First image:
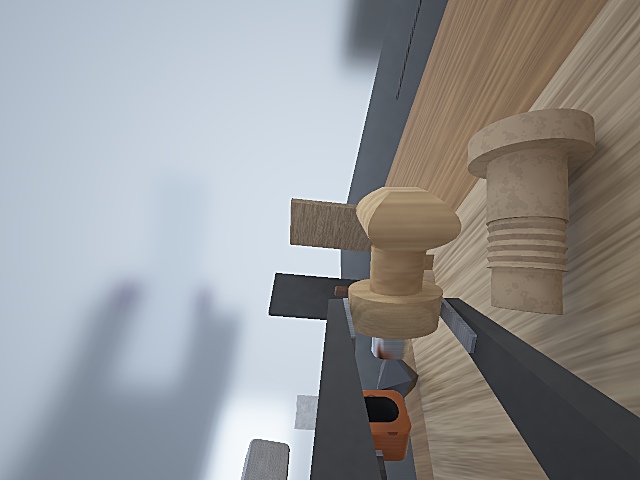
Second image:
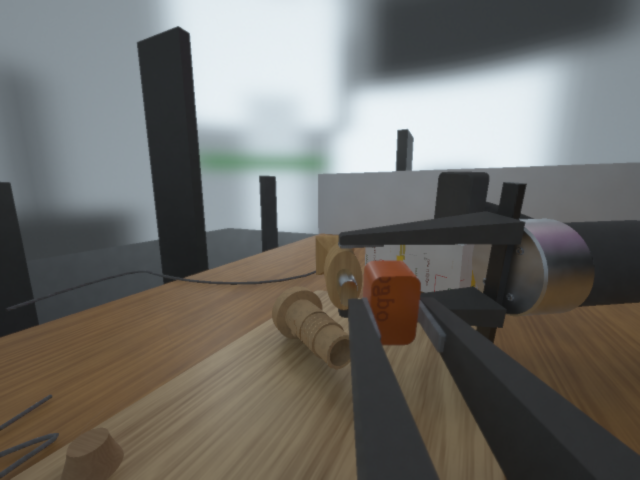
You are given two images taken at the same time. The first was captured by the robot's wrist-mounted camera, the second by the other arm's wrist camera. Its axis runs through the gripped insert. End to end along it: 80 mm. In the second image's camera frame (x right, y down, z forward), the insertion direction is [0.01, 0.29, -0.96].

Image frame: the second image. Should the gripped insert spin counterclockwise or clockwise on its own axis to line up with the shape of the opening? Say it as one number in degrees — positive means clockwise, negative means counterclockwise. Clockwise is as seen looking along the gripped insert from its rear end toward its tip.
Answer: 0
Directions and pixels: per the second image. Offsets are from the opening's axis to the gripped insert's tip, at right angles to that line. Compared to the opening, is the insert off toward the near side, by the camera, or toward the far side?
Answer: Toward the far side, 2.6 mm.
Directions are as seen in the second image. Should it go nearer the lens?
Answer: Yes
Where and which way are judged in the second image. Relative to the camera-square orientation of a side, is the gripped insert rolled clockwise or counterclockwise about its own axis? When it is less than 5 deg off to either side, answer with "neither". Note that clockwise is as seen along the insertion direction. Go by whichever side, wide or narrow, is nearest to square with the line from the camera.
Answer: Counterclockwise
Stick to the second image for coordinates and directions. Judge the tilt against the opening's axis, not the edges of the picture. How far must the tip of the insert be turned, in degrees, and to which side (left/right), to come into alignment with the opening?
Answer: 3 degrees, left
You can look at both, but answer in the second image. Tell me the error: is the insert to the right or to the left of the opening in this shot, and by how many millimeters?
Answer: To the left, 16.9 millimeters
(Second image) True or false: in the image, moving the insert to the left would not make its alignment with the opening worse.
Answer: False
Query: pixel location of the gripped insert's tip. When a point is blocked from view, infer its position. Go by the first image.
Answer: (389, 352)
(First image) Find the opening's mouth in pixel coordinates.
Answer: (376, 408)
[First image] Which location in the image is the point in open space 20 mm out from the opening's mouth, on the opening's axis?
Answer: (379, 377)
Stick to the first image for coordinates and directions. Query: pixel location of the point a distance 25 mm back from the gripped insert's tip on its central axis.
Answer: (393, 308)
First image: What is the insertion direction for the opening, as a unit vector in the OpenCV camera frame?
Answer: [0.01, 0.93, 0.37]
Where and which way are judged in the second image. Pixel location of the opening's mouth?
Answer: (382, 297)
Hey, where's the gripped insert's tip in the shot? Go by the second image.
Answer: (348, 293)
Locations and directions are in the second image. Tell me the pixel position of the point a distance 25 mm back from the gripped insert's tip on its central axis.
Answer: (342, 276)
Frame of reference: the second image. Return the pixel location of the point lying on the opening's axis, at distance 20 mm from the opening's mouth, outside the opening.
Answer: (374, 280)
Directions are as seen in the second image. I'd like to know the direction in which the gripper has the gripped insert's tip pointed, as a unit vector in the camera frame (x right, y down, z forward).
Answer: [0.07, 0.29, -0.96]
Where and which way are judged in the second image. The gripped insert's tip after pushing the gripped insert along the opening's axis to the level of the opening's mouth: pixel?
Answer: (353, 311)
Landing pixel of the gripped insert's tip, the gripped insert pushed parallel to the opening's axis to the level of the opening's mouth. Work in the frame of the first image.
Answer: (386, 381)
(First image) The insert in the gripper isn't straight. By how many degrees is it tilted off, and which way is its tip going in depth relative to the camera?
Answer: 3°, tip toward the camera
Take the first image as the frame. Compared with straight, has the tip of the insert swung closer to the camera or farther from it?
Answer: closer
